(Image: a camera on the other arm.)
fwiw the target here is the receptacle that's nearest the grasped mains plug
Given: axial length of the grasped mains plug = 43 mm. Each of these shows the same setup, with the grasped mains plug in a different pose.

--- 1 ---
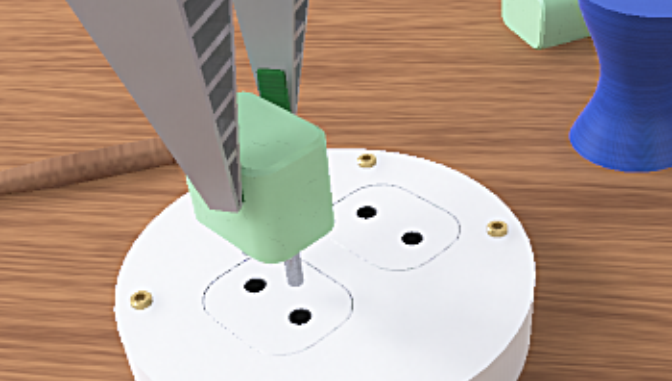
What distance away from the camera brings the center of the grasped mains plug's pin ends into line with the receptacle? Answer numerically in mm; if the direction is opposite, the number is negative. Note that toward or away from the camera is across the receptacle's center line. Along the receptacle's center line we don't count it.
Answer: 0
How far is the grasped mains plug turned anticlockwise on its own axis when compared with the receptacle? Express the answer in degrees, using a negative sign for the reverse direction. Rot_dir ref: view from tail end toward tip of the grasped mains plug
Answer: 0
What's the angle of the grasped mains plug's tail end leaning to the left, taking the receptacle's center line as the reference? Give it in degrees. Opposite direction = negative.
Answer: 0
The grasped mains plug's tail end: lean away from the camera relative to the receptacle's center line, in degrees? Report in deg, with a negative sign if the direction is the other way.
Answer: 0
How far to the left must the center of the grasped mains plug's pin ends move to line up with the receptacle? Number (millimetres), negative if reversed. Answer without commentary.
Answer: 0
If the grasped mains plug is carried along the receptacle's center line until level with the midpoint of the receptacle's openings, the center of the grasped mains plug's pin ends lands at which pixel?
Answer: [278, 299]
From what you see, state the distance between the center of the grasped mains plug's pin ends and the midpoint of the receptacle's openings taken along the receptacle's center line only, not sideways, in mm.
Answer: 12 mm

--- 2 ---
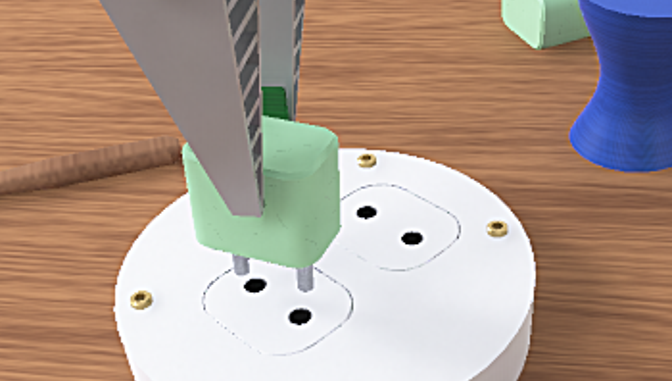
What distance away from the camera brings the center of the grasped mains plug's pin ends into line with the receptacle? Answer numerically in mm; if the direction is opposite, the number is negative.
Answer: 0
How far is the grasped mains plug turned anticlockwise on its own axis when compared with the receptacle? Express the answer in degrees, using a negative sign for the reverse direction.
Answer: 24
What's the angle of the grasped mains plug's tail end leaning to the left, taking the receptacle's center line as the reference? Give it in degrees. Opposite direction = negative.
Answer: -3
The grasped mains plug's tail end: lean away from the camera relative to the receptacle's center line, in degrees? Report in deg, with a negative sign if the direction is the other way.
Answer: 2
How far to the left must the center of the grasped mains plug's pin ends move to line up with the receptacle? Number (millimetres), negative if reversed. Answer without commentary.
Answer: 0
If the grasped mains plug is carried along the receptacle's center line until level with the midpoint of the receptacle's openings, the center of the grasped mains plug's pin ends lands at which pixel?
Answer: [277, 300]
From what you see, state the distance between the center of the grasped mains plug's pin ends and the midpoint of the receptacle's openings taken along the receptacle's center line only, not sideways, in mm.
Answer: 7 mm

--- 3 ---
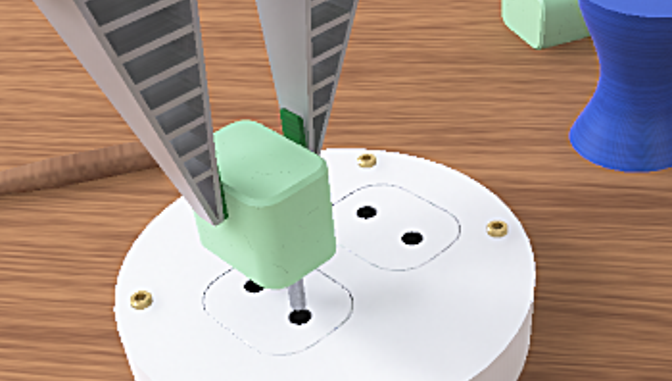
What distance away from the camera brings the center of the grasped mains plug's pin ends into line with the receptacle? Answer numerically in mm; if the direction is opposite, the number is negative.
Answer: 0
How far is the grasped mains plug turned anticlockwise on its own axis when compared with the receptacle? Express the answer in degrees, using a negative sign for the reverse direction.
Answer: 0
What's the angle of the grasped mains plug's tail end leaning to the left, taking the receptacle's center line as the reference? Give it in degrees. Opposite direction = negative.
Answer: 0
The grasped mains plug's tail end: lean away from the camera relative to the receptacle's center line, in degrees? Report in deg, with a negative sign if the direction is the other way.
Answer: 0
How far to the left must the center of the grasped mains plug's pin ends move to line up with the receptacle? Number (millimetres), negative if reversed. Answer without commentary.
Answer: 0
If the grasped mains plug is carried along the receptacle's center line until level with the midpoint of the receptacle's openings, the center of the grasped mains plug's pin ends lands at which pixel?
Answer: [277, 300]
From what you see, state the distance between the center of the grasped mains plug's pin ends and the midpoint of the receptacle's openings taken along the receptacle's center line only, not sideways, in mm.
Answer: 4 mm

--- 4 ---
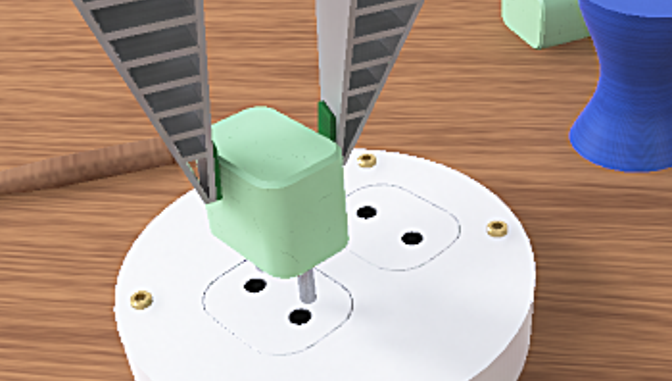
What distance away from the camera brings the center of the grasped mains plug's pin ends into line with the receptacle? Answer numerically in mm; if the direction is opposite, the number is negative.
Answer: 5
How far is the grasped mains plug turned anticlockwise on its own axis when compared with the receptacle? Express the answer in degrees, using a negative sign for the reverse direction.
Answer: -2
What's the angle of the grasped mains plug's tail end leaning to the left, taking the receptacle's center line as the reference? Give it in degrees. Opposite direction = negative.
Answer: -1
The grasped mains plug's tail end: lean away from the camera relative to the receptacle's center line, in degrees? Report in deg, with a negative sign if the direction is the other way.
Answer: 2
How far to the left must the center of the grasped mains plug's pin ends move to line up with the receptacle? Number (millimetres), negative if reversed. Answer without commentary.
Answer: 3
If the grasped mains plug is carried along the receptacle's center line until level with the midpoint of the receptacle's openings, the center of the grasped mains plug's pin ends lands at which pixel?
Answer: [290, 309]
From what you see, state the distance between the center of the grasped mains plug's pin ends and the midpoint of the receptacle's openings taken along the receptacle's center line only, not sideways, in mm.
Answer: 9 mm

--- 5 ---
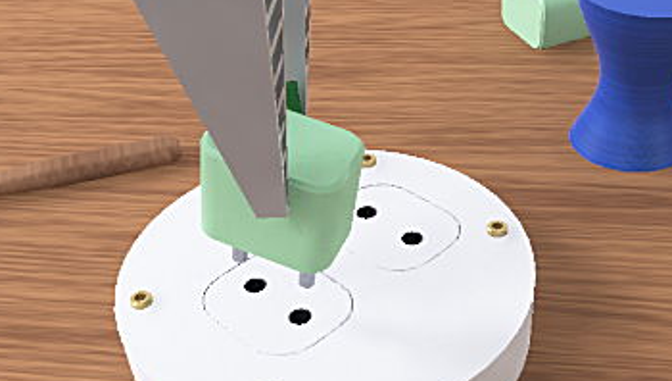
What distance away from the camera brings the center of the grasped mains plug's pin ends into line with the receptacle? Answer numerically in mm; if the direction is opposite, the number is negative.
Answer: 4
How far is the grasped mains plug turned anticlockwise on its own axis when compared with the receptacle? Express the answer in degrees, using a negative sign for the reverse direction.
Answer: 25
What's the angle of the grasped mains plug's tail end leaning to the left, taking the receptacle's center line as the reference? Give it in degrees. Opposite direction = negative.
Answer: -10
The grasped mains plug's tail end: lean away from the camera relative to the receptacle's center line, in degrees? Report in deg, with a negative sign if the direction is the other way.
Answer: -7
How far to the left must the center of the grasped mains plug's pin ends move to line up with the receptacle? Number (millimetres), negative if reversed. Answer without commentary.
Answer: 0
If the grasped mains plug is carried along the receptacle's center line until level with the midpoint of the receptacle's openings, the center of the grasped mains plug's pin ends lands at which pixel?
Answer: [279, 309]
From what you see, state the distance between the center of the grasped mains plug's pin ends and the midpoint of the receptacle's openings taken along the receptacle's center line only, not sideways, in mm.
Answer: 14 mm

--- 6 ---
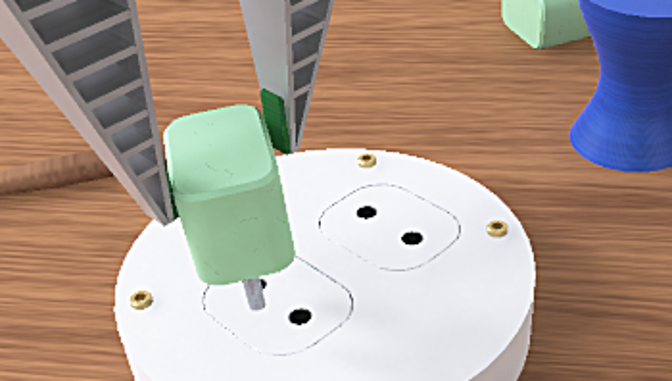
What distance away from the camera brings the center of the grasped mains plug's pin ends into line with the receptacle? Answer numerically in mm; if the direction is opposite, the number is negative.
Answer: 4
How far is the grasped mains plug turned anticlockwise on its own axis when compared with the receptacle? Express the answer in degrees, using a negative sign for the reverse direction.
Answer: -31
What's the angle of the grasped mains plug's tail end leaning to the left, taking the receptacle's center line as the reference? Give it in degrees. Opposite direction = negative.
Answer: 2
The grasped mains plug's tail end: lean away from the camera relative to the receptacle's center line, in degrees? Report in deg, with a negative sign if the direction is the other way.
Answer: -1
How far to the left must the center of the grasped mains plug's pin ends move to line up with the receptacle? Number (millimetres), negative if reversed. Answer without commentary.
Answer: -6
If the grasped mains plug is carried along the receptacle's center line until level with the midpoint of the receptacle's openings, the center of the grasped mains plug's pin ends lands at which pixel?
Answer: [258, 313]
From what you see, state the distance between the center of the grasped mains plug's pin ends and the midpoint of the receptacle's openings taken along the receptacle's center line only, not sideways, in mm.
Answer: 11 mm
